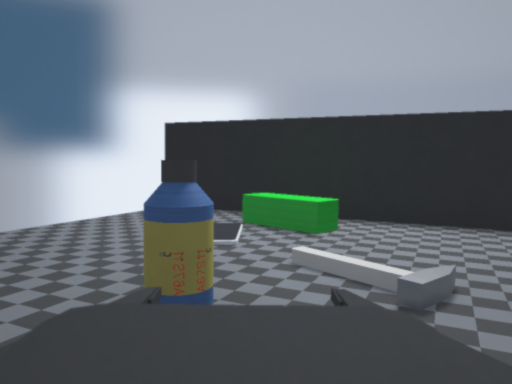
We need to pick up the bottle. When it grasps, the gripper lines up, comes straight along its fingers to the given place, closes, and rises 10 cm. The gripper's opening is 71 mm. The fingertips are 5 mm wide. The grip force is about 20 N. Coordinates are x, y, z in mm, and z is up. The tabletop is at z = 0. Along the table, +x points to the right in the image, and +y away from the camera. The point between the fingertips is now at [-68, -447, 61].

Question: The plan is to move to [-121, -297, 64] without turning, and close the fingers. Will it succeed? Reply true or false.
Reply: true
